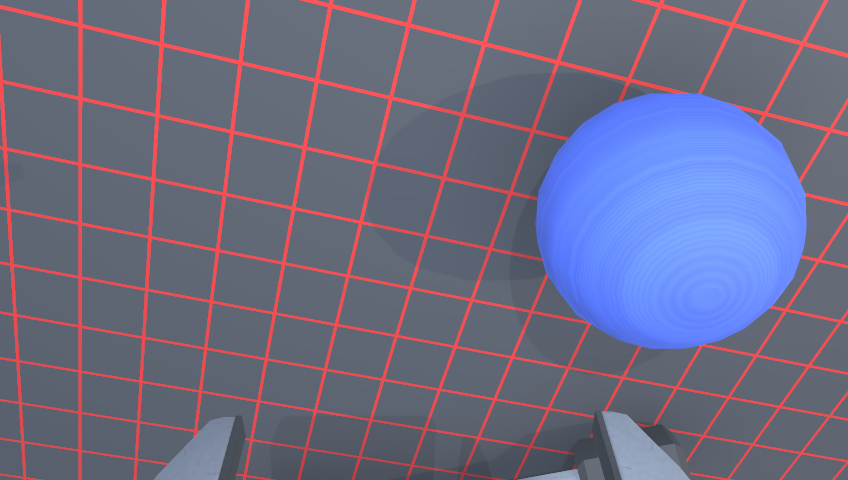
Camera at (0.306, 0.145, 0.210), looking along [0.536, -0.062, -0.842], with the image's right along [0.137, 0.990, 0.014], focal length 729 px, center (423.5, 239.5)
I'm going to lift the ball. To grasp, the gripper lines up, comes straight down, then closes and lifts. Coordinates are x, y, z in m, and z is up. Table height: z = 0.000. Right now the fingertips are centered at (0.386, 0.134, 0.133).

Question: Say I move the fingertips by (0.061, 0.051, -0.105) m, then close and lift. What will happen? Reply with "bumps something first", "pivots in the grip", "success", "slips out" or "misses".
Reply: bumps something first

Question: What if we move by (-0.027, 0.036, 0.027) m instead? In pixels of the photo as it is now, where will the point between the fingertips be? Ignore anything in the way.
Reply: (755, 400)

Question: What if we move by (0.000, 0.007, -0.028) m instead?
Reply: (453, 305)

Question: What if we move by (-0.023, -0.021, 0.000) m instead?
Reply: (242, 318)

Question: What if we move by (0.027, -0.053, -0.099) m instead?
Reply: (248, 250)
